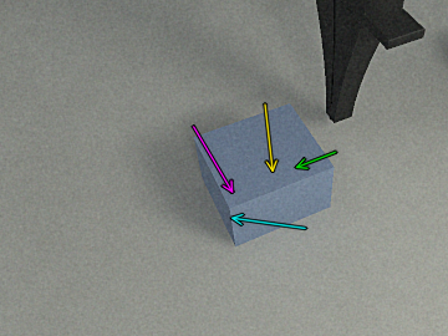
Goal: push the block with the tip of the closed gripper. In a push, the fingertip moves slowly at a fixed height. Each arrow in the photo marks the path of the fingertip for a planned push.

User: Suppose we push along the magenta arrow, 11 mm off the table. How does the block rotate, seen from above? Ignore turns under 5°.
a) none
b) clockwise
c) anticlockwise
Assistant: c
